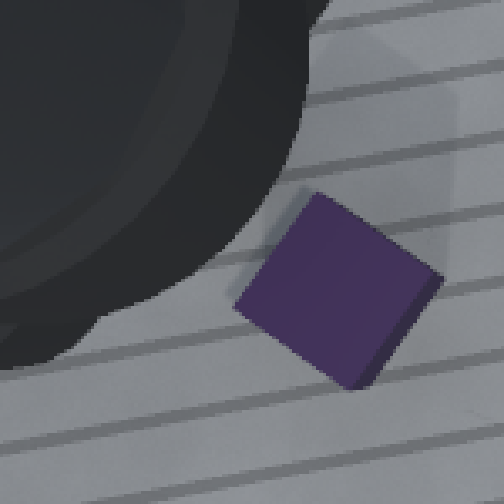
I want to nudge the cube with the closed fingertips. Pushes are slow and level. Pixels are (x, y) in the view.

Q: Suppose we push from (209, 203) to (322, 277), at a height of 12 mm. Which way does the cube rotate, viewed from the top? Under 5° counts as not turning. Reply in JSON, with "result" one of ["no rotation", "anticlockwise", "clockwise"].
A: {"result": "no rotation"}

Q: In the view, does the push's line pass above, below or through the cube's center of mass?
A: Through it

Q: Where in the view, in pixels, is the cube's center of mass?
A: (344, 292)

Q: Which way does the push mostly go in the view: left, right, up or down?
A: right
